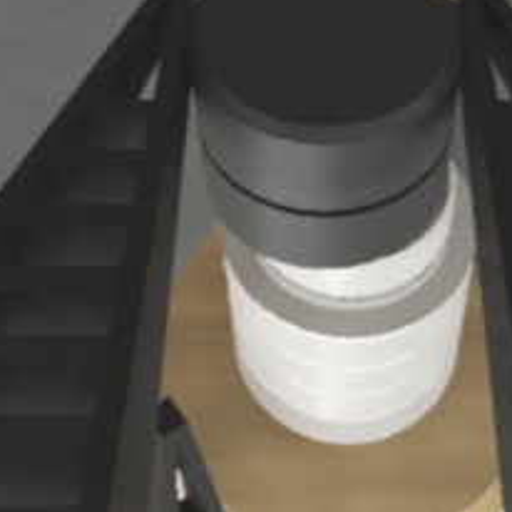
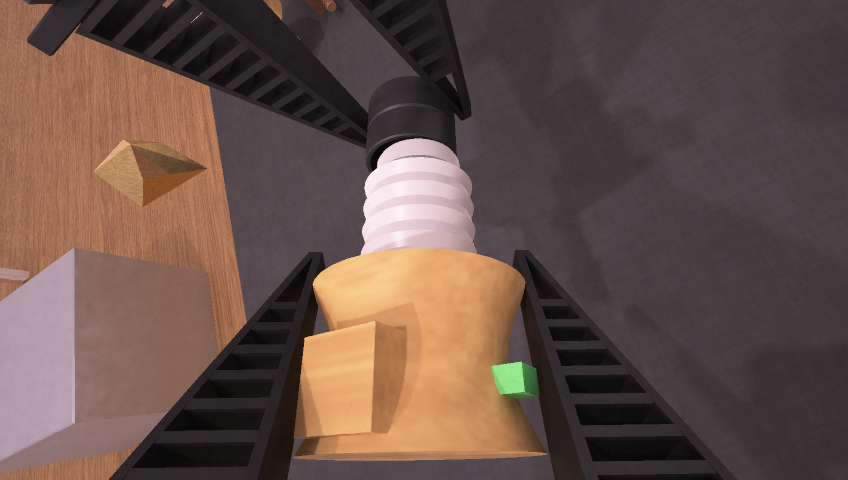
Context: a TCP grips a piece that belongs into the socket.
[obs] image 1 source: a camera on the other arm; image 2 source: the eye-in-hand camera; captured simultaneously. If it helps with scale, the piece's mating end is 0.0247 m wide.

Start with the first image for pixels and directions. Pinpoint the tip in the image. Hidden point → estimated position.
(350, 172)
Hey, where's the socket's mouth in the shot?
(325, 162)
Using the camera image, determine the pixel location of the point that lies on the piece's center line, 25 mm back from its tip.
(347, 281)
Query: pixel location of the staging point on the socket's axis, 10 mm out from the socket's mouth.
(325, 210)
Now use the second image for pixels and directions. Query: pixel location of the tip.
(418, 164)
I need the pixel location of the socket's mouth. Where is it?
(411, 165)
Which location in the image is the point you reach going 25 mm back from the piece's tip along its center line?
(418, 237)
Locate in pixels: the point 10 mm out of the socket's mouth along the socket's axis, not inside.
(411, 192)
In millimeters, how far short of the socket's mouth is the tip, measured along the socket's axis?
1.3 mm
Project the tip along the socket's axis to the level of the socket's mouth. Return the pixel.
(418, 160)
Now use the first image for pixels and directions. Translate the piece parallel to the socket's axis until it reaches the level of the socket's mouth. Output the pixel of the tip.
(350, 165)
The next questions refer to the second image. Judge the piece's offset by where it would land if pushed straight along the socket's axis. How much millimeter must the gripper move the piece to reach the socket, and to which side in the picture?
2.1 mm to the left
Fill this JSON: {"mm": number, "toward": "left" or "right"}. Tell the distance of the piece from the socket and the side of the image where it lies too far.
{"mm": 2.1, "toward": "right"}
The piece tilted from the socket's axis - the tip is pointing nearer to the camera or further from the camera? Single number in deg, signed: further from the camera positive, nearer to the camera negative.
0.0
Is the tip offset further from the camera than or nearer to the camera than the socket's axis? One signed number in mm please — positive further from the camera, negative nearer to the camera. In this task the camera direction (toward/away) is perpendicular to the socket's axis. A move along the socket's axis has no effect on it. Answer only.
-2.1
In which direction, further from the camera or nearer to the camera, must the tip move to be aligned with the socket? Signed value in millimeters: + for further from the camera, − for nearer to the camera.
+2.1
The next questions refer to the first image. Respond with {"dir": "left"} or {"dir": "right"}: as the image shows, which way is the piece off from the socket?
{"dir": "right"}
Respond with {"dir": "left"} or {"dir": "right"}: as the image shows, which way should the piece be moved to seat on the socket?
{"dir": "left"}
